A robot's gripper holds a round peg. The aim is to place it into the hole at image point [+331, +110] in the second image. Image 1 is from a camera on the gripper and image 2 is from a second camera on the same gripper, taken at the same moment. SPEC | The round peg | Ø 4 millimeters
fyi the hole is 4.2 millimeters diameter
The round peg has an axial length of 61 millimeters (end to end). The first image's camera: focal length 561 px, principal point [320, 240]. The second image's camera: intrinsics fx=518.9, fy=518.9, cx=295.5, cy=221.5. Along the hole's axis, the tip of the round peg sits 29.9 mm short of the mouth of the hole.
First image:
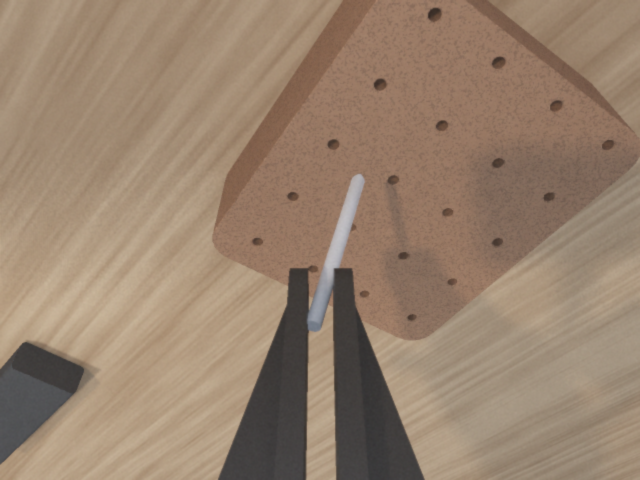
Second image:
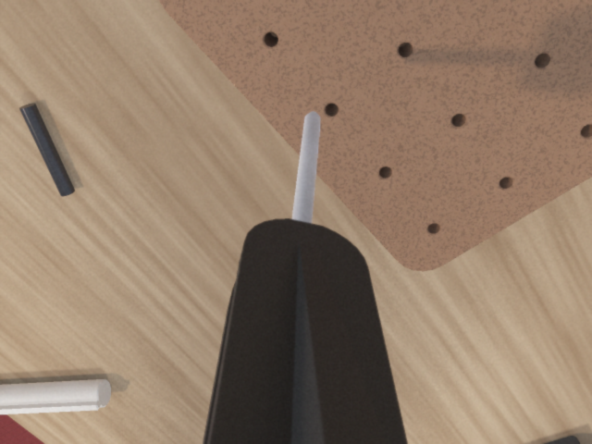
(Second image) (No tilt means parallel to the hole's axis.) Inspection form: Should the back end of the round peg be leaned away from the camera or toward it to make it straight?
The back end should be leaned 13.7° toward the camera.

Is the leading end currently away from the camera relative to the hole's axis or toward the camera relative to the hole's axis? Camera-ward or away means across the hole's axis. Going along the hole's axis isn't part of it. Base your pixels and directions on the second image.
toward

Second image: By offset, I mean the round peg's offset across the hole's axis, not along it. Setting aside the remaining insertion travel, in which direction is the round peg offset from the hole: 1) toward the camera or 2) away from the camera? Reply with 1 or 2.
1
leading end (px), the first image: [359, 176]
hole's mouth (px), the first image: [333, 145]
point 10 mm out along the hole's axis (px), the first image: [334, 160]
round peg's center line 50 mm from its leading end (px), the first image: [323, 293]
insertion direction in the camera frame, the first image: [0.00, -0.64, 0.77]
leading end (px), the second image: [313, 114]
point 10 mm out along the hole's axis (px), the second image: [331, 121]
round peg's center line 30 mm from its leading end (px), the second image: [304, 193]
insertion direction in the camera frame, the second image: [0.08, -0.51, 0.86]
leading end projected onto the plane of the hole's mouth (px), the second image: [318, 81]
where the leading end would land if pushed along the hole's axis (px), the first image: [354, 129]
